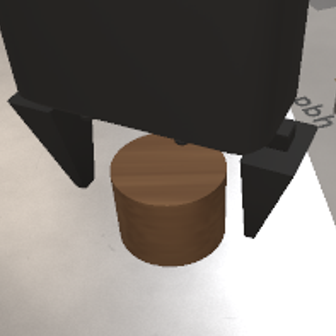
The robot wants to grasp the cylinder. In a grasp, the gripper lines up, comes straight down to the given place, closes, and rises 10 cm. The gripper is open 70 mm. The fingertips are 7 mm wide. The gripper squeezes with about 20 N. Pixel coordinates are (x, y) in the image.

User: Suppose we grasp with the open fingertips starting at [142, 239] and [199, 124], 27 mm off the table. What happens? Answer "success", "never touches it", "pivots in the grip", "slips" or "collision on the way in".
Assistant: success
